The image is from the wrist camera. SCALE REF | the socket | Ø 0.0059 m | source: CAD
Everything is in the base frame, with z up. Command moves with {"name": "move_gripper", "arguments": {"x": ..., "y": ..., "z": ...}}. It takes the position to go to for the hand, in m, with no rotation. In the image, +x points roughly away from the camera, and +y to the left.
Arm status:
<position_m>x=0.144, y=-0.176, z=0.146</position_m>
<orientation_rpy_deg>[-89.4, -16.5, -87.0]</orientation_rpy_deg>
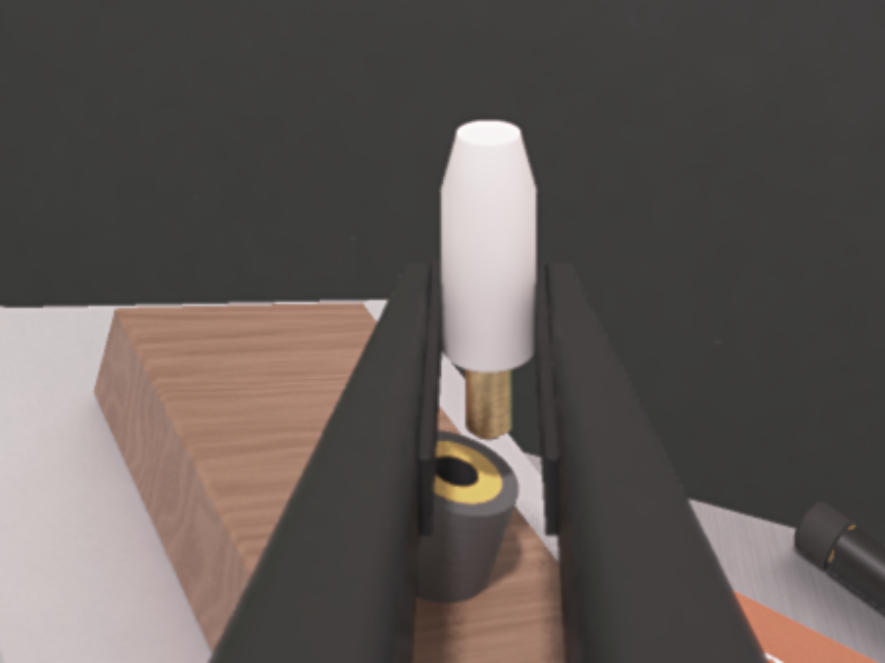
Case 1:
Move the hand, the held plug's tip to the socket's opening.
{"name": "move_gripper", "arguments": {"x": 0.143, "y": -0.174, "z": 0.140}}
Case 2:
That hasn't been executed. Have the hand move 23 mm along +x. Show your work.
Now at x=0.144, y=-0.176, z=0.146
Move by x=0.023, y=0.000, z=0.000
x: 0.144 + 0.023 = 0.167
y: -0.176 + 0.000 = -0.176
z: 0.146 + 0.000 = 0.146
Answer: {"name": "move_gripper", "arguments": {"x": 0.167, "y": -0.176, "z": 0.146}}
